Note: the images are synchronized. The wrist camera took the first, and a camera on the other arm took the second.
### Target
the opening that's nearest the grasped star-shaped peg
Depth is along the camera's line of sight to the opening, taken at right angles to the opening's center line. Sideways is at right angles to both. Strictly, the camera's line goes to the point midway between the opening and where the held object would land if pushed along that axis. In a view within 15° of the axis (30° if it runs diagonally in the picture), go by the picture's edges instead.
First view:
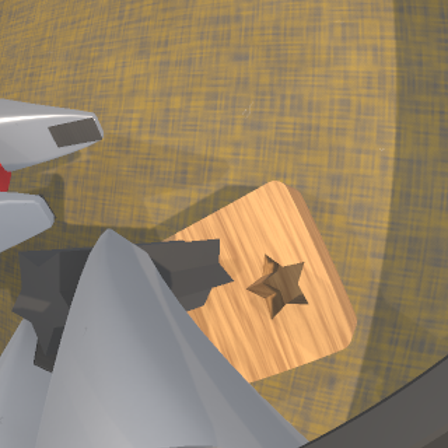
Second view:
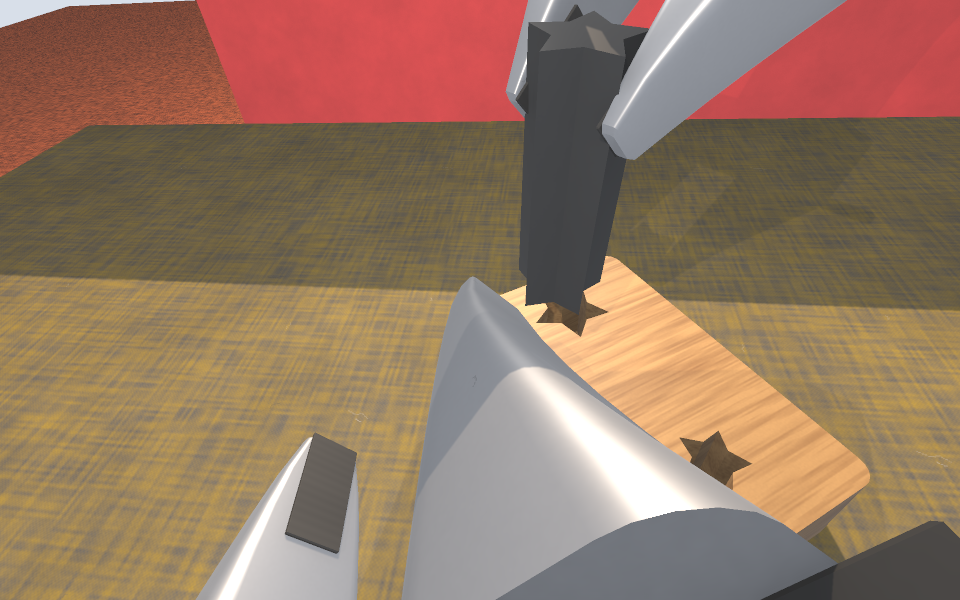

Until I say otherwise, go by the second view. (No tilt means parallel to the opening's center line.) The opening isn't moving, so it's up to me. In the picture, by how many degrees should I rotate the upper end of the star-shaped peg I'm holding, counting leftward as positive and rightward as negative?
3°

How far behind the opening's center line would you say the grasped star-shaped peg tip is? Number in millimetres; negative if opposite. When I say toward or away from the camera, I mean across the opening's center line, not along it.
-22.8

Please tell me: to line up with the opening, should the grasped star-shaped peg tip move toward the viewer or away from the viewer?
away

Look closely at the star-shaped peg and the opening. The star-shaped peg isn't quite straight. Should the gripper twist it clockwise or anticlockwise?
clockwise

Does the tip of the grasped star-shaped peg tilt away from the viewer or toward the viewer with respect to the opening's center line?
away
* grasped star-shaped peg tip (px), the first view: (202, 269)
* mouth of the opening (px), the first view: (278, 285)
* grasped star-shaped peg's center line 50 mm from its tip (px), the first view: (110, 287)
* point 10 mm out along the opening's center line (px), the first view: (272, 289)
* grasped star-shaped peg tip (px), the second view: (556, 284)
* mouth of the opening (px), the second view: (569, 309)
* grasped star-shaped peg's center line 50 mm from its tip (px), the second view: (574, 140)
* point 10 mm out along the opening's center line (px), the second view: (570, 290)
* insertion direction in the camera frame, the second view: [0.06, 0.74, 0.67]
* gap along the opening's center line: 32.0 mm
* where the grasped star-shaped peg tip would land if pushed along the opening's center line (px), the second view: (552, 351)
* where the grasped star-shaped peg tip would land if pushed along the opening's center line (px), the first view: (232, 263)
